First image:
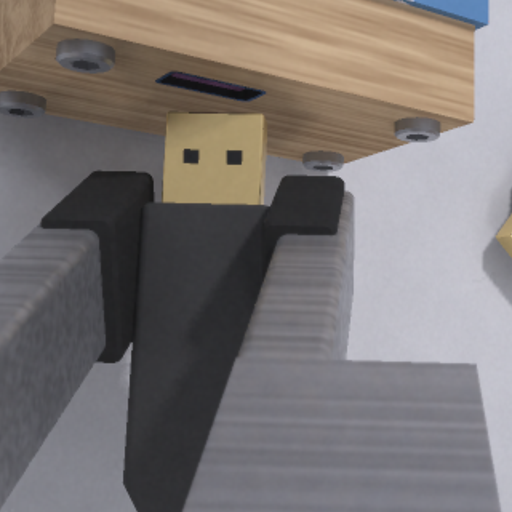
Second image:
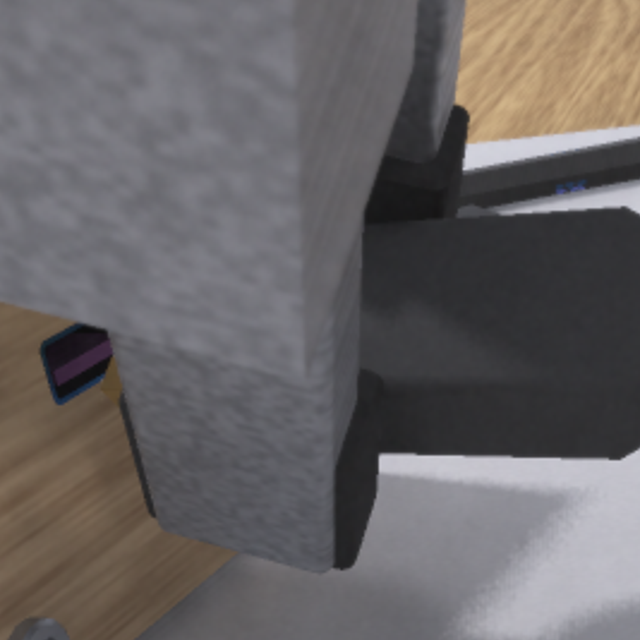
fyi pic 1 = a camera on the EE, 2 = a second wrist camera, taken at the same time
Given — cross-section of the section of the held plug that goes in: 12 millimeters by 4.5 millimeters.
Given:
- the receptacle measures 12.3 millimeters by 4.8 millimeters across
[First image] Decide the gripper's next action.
Twist the held plug 36° clockwise, as seen from its back end. Move the held plug 1.0 mm left and 0.5 mm towards the camera. Then guide it straight in.
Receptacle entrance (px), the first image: (211, 86)
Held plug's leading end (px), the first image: (218, 116)
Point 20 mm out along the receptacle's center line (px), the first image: (202, 245)
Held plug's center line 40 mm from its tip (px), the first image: (200, 444)
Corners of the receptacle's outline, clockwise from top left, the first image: (158, 81), (174, 72), (263, 92), (245, 100)
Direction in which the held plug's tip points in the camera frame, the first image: [0.03, -0.98, 0.18]
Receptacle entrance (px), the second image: (94, 348)
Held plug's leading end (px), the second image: (135, 344)
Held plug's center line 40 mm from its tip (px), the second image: (566, 334)
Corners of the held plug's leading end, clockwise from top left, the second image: (144, 271), (171, 301), (126, 417), (97, 389)
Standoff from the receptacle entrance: 3.7 mm
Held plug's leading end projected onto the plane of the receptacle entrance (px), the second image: (103, 344)
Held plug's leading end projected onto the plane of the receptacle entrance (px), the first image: (219, 88)
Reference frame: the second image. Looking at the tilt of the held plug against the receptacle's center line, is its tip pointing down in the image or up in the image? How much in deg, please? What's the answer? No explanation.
0°
